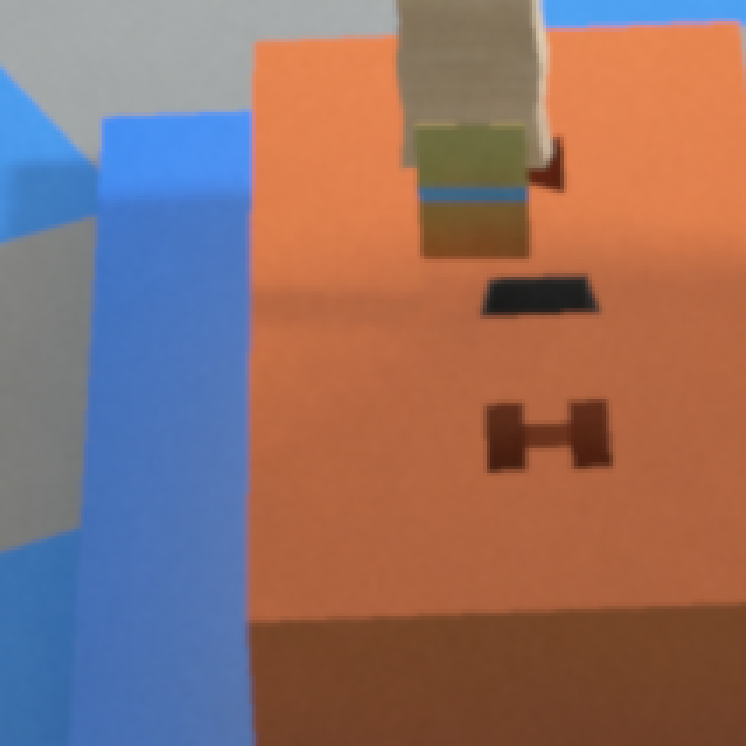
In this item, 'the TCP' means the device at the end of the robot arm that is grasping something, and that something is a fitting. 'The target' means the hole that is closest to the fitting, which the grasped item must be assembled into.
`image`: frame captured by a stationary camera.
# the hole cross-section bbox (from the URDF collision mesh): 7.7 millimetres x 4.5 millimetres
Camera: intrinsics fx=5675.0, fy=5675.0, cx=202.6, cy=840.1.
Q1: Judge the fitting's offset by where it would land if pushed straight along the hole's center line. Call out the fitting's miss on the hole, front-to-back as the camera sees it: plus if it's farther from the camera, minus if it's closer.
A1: -0.8 mm
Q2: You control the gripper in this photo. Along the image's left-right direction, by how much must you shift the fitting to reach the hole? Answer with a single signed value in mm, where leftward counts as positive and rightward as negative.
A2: -3.8 mm
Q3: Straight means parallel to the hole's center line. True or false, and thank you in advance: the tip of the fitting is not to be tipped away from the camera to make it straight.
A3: False
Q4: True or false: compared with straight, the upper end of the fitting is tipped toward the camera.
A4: False
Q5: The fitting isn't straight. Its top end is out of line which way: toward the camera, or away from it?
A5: away
